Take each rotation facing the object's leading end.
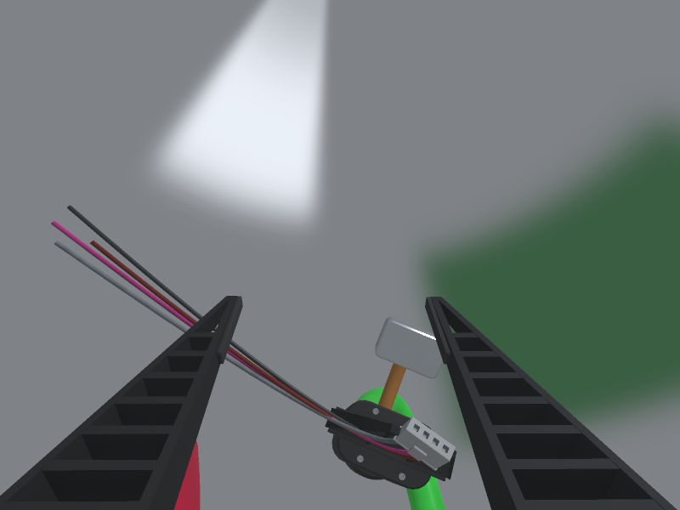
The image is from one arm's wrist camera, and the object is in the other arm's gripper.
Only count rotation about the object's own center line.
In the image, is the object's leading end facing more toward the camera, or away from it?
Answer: Toward

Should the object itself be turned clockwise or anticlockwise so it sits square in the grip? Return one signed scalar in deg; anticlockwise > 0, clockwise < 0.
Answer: 14
